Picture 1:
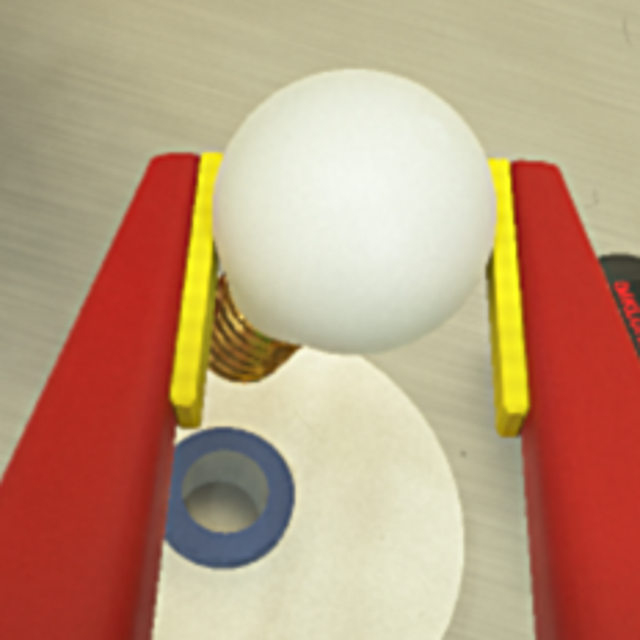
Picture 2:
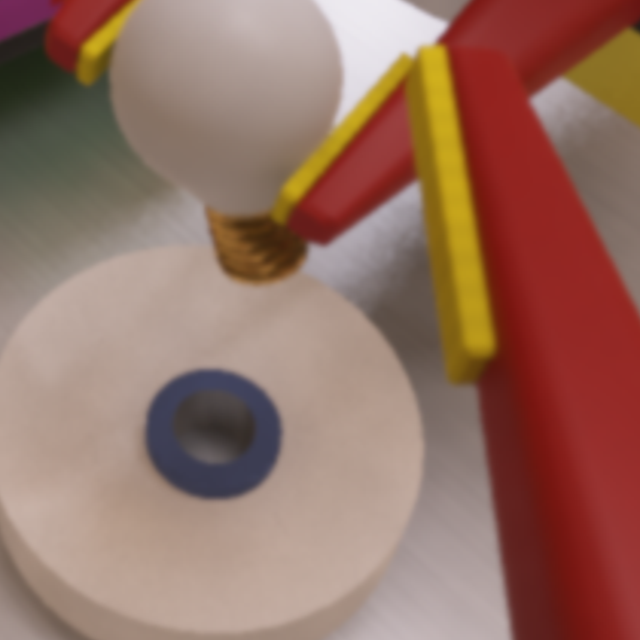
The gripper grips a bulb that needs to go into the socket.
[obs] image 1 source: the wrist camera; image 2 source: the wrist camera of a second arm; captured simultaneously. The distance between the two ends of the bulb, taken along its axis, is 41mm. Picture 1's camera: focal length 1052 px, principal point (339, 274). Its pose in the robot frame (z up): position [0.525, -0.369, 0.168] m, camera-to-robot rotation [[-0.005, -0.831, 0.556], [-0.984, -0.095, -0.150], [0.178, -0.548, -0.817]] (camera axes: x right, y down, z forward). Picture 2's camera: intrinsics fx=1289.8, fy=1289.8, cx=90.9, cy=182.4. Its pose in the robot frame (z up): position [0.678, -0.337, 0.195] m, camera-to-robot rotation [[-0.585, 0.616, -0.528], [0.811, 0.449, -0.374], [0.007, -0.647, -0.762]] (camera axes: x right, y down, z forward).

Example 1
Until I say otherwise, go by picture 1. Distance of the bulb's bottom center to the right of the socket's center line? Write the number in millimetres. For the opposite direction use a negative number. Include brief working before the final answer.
Bottom at (235, 338), socket at (225, 490)
Gap along the axis ≈ 45.3 mm
Pushed straight in, it lands at (205, 491)
Its miss has a component of 19.5 px left
Scale that way ≈ 6.75 px/mm
Offset = 19.5 / 6.75 = 2.9 mm
=> -2.9
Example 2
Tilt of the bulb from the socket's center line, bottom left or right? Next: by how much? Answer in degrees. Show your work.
Bottom at (235, 338)
30 mm back along its center line: (367, 199)
If it were straight, that would be at (267, 171)
The difference has a component of 104.3 px right
At about 11.0 px/mm, that's 104.3 / 11.0 = 9.5 mm
Its top leans asin(9.5 / 30) = 18° that way, so its bottom points left
=> left, 18°
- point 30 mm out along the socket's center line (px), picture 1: (246, 399)
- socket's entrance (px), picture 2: (214, 425)
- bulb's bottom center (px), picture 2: (263, 256)
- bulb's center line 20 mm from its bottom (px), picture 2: (236, 130)
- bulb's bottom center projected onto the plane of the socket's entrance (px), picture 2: (231, 434)
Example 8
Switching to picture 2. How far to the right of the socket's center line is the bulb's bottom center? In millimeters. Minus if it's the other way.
2.8
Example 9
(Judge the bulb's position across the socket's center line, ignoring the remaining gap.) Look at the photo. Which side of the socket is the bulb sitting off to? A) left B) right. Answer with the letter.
B
